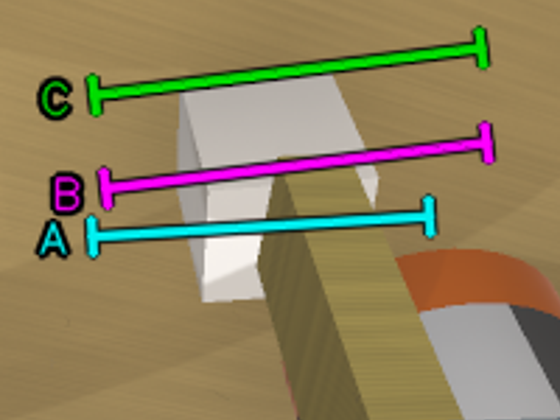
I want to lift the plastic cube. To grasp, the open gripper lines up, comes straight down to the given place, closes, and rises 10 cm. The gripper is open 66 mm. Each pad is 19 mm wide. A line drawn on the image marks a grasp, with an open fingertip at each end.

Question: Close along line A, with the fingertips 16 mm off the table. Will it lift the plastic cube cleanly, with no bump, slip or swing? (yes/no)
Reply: yes
